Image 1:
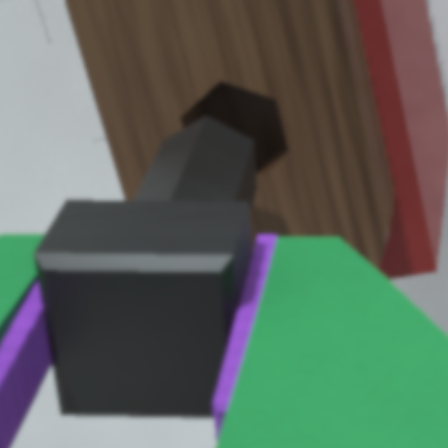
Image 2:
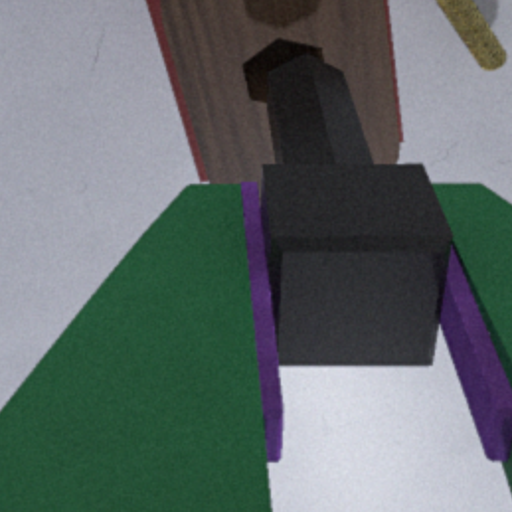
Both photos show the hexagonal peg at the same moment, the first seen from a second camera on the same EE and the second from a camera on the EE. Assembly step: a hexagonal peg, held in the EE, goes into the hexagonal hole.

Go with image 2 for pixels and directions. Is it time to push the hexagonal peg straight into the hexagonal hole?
Not yet. Swing the hexagonal peg's tail end 7° away from the camera, pivoting on its leading end. Roll it 12° counterclockwise, as seen from its tail end. Shift the hexagonal peg 0.0021 m left and 0.0012 m away from the camera. Then push it straight in.
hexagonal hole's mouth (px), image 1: (234, 136)
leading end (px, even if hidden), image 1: (211, 162)
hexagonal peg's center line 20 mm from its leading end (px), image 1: (180, 243)
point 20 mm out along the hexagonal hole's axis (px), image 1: (195, 189)
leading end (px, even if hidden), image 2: (304, 87)
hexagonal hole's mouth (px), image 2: (285, 74)
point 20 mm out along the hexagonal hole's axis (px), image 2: (310, 174)
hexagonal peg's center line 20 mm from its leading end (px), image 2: (326, 181)
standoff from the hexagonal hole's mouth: 0.0053 m
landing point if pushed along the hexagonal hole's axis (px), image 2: (297, 64)
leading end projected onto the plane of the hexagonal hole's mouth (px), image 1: (221, 149)
